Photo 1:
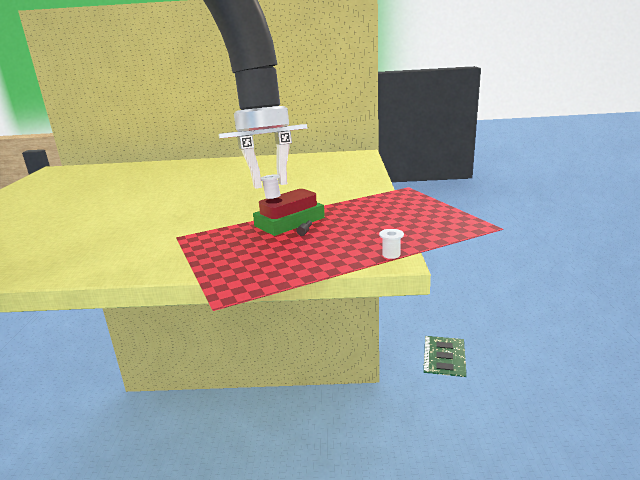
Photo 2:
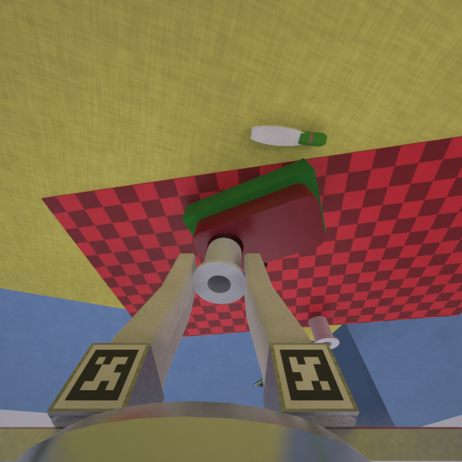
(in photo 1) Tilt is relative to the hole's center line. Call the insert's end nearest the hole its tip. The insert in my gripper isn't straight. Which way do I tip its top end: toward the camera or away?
Toward the camera.
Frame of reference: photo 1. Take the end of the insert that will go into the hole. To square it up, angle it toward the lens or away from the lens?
Away from the lens
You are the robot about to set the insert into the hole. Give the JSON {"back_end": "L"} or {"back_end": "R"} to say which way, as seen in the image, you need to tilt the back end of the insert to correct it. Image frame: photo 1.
{"back_end": "R"}
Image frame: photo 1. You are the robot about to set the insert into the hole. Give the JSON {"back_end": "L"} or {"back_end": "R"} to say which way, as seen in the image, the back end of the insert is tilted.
{"back_end": "L"}
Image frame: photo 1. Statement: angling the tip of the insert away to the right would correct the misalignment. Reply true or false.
false
